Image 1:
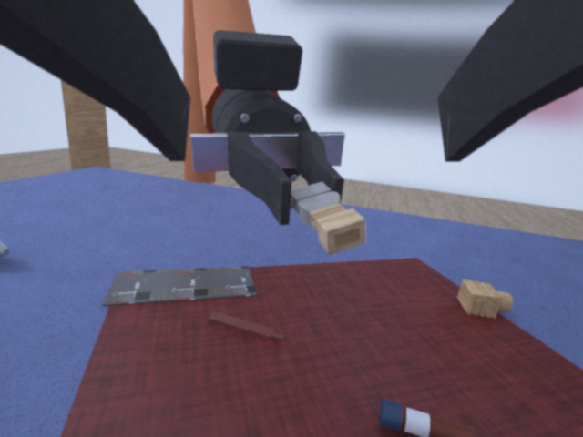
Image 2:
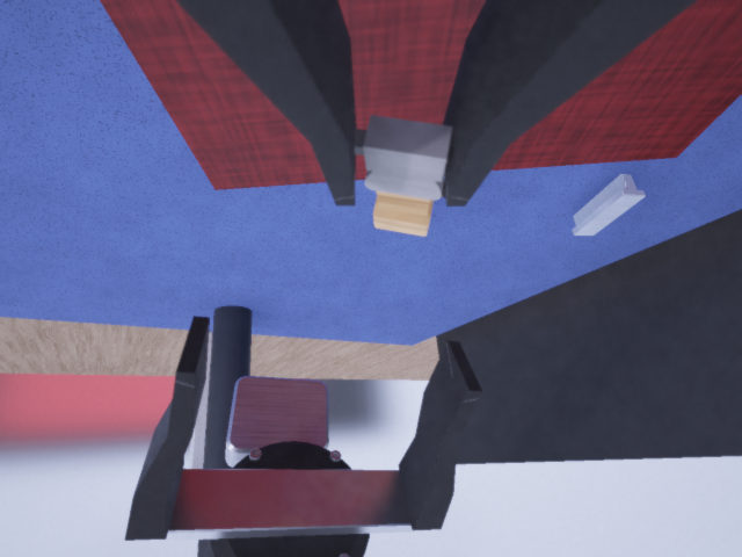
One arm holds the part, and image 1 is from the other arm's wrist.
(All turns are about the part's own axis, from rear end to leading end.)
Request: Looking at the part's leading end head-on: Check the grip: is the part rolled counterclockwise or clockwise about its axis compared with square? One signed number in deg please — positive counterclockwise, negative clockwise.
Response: 11
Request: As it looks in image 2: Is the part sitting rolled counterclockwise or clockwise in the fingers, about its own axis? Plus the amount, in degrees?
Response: clockwise, 11 deg
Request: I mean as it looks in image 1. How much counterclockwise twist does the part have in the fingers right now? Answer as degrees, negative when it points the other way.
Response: 11
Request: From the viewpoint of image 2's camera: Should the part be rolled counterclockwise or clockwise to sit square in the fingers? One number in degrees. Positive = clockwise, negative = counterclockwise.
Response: -11
